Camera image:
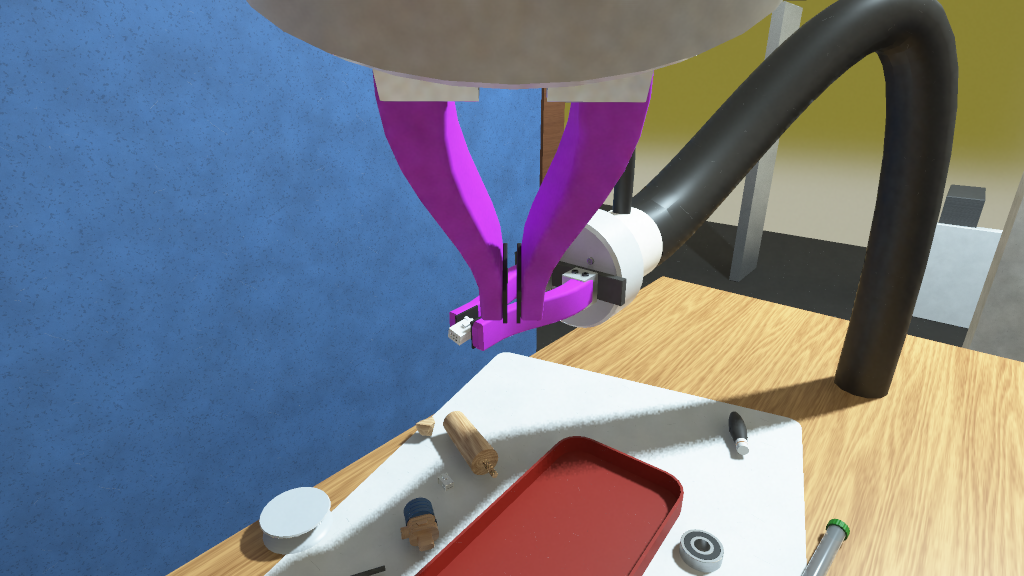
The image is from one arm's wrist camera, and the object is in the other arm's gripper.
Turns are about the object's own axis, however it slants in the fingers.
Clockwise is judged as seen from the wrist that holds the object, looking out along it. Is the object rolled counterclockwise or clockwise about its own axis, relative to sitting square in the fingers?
Counterclockwise

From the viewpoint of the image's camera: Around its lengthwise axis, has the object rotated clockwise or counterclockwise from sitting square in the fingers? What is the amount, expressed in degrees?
16.8° clockwise

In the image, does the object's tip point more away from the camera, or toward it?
Toward

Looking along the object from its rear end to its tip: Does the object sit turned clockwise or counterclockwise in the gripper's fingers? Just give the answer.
Counterclockwise

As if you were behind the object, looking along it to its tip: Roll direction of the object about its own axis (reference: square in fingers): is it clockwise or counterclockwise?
Counterclockwise
